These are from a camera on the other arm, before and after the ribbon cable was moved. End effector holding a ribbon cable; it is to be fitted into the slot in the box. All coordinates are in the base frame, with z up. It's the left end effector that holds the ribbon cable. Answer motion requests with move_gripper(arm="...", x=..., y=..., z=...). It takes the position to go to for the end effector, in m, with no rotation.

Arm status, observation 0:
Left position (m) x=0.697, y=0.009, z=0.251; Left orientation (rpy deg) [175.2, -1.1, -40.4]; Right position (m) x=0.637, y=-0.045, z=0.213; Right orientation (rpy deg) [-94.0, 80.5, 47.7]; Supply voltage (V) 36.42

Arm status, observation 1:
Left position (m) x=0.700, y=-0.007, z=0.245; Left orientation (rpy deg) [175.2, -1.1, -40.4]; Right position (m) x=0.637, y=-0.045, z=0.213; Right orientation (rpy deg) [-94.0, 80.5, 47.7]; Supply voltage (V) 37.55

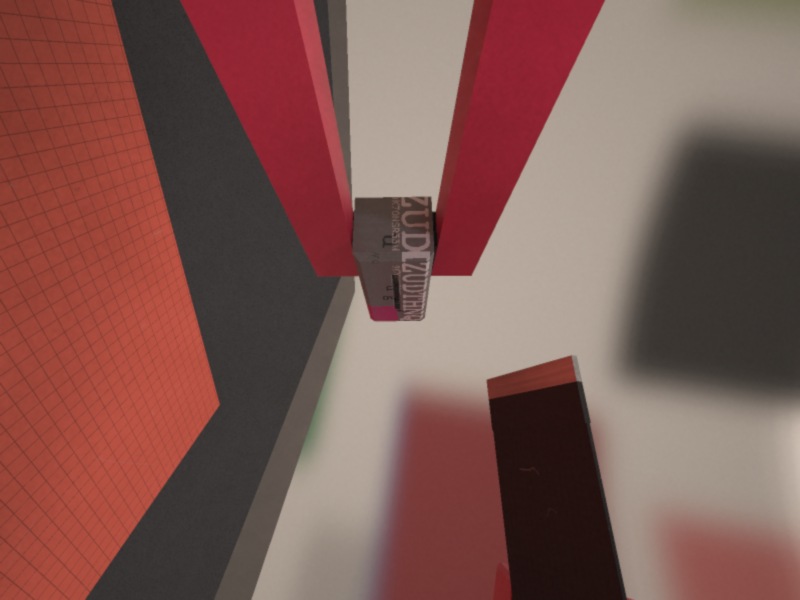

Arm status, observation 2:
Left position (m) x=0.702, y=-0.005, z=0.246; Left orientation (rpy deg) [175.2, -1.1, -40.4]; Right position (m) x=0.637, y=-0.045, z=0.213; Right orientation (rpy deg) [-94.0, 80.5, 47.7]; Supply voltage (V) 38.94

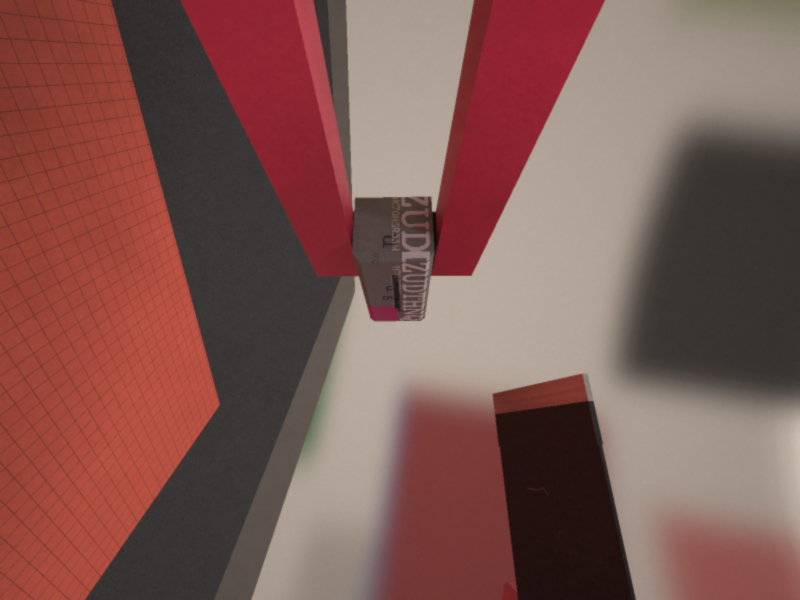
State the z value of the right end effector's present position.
0.213
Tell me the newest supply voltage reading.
38.94 V
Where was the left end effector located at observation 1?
x=0.700, y=-0.007, z=0.245
